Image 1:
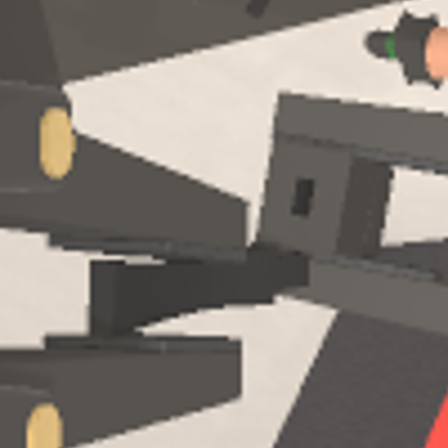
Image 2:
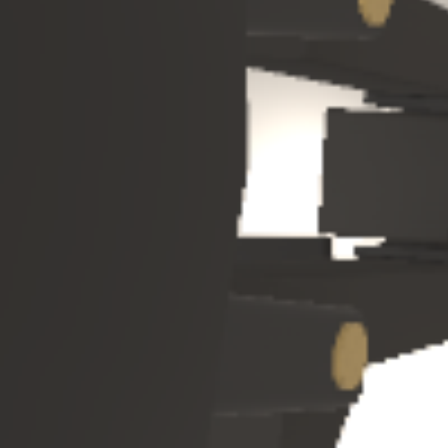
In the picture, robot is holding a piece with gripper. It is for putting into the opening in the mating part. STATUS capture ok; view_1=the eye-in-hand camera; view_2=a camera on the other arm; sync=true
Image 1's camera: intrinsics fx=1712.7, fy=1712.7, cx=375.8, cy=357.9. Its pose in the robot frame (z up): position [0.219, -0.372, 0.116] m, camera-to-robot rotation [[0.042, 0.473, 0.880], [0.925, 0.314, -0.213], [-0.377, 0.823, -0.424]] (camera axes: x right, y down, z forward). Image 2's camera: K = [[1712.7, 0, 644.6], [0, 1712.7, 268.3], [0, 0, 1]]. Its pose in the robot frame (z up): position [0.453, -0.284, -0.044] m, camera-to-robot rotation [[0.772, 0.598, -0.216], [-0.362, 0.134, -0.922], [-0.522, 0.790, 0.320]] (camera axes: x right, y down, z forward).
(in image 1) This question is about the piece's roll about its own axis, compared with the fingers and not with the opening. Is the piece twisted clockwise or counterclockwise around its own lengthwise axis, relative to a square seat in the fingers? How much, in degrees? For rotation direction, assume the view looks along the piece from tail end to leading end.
Hard to tell from this view: somewhere between 15.0° clockwise and 18.0° counterclockwise. A closer look or another angle would help.
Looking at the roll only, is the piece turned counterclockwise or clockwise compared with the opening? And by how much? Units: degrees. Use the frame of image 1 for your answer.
Can't tell exactly from this view: somewhere between 8.0° clockwise and 25.0° counterclockwise. I'd look again from closer, or from another side.
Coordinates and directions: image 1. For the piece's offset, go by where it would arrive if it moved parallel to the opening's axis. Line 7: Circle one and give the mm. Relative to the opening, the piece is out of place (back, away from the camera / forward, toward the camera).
Forward, toward the camera, 1.1 mm
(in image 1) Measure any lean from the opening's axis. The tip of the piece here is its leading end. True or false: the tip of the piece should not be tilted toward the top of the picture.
True
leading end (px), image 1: (303, 268)
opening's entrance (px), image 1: (303, 197)
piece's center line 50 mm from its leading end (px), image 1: (136, 294)
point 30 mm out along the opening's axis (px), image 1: (224, 182)
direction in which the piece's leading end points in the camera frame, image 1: [0.26, -0.10, 0.96]
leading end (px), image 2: (328, 257)
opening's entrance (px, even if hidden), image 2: (348, 173)
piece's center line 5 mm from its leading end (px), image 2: (284, 255)
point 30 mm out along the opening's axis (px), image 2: (94, 154)
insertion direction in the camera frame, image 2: [0.94, 0.09, -0.34]
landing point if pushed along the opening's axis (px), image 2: (333, 257)
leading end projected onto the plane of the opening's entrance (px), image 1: (304, 268)
